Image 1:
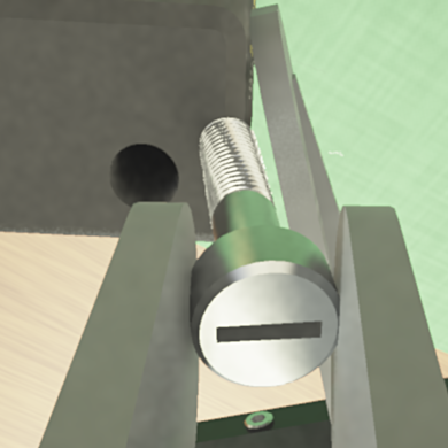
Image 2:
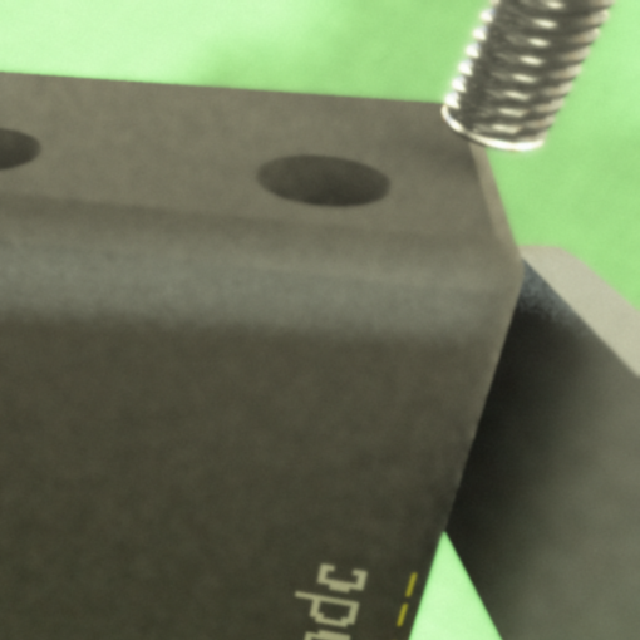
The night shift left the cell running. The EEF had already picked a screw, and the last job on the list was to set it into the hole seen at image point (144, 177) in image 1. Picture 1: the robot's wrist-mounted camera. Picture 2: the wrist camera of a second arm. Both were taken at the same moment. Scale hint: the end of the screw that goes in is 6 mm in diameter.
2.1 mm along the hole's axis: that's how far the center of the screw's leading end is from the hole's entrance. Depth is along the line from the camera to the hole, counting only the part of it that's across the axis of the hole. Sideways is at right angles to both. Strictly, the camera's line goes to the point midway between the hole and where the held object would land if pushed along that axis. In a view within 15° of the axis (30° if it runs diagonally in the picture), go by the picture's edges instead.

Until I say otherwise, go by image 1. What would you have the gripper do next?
Swing the screw's back end 10° left and 4° to the near side, pivoting on its tip. Shift the screw 7.2 mm left and 7.1 mm to the far side. Then slide it straight in.

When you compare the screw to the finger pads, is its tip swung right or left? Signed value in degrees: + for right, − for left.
-8

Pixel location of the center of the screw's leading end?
x=227, y=143

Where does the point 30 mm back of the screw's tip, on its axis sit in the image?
x=263, y=305

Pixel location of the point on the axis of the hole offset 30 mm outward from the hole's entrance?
x=92, y=304

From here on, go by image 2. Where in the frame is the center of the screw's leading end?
x=491, y=127

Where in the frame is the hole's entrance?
x=322, y=179

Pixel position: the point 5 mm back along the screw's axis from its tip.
x=530, y=43

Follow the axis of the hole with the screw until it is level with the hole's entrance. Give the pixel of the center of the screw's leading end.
x=481, y=162

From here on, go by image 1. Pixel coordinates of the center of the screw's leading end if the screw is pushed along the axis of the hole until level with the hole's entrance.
x=228, y=137
